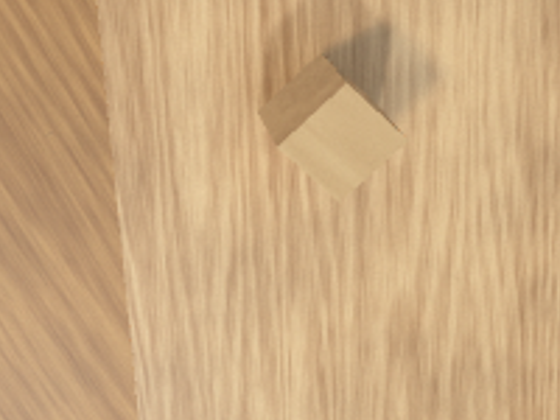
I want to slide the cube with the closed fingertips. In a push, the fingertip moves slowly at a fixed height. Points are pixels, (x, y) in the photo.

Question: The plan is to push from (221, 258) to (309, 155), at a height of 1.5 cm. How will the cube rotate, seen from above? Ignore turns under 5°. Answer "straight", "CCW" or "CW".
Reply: straight
